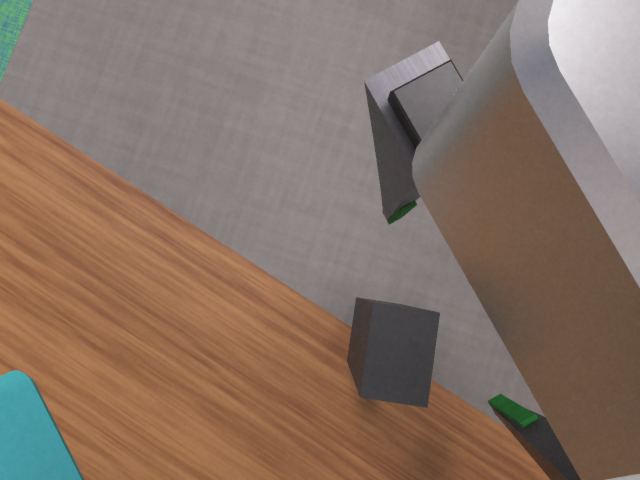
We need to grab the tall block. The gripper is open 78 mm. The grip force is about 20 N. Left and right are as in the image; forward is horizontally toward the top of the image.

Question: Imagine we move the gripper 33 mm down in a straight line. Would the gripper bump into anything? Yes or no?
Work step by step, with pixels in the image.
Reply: Path of the gripper's tip: (443, 307) to (427, 305)
Height above the table: 58 mm to 25 mm
Nothing is in the way.
Answer: No
